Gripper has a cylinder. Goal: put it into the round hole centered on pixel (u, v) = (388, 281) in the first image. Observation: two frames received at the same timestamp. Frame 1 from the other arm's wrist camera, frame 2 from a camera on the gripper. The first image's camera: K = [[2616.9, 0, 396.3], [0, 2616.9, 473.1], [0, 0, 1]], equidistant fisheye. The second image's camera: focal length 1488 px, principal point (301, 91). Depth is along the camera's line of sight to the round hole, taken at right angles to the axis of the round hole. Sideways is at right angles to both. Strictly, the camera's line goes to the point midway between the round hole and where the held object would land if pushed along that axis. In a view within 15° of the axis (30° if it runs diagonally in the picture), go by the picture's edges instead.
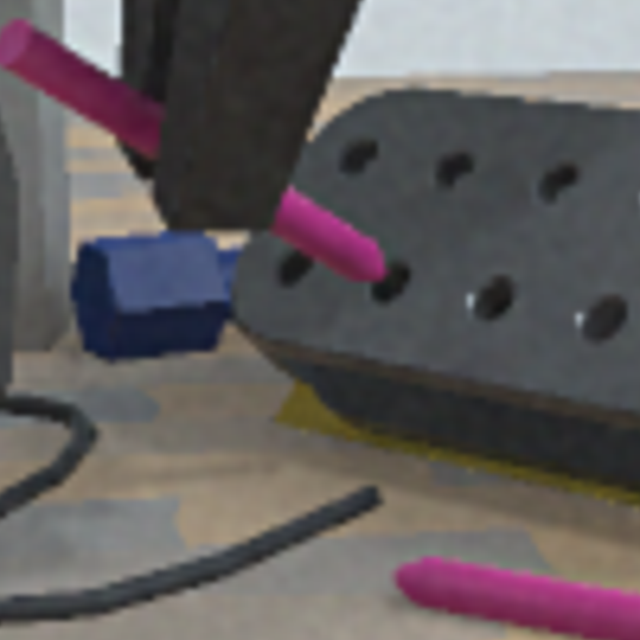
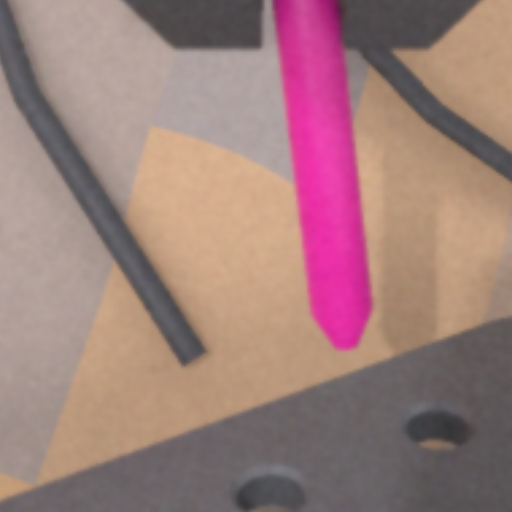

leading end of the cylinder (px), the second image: (346, 344)
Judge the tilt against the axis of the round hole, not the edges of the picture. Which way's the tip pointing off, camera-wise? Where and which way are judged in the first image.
Away from the camera.
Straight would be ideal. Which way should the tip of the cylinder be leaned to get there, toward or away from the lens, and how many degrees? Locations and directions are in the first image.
Toward the lens, 6°
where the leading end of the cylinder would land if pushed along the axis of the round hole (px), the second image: (344, 429)
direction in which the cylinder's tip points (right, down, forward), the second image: [0.12, 0.96, 0.26]
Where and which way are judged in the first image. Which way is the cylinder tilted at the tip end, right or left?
Right
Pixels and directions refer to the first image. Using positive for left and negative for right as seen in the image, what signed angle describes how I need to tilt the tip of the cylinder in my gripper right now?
10°
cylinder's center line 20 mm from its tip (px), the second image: (321, 137)
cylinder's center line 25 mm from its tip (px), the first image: (252, 192)
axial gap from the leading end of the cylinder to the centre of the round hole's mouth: 10 mm
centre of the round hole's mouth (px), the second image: (438, 424)
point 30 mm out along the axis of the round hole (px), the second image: (451, 142)
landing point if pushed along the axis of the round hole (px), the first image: (418, 314)
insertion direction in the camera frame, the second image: [0.00, 0.91, 0.42]
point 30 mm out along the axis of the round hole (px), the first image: (260, 147)
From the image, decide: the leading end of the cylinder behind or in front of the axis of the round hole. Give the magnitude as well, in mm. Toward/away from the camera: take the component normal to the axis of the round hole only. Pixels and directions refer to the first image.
9 mm in front
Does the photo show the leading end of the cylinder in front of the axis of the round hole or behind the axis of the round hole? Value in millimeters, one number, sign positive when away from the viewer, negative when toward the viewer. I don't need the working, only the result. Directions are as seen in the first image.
-9
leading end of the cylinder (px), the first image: (378, 272)
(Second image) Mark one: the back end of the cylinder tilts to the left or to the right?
left
